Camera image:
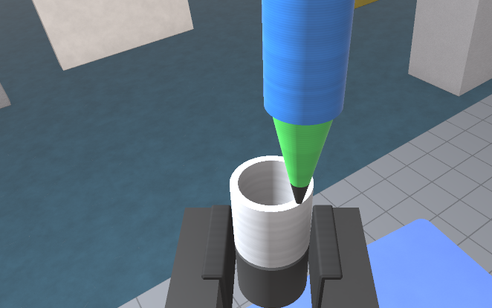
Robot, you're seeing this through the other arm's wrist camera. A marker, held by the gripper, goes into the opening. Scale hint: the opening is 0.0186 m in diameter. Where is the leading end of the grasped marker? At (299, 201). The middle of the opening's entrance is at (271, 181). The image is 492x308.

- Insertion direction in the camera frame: [0.01, 0.81, 0.59]
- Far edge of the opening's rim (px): (272, 160)

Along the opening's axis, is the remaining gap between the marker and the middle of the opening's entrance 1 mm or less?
Yes
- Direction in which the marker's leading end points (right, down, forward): [0.01, 0.81, 0.59]
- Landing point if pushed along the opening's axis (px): (298, 202)
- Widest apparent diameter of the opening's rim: 67 px
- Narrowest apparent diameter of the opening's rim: 45 px

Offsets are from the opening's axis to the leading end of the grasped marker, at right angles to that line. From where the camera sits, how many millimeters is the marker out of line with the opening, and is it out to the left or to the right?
7 mm, to the right

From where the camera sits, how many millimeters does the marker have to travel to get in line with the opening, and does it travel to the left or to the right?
7 mm, to the left
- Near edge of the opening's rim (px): (270, 205)

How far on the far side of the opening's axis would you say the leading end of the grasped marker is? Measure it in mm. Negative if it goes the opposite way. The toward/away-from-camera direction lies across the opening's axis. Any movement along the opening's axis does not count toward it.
-8

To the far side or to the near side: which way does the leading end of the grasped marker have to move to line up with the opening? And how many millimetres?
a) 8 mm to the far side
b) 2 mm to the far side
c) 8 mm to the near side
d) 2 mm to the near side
a
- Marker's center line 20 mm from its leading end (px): (301, 139)
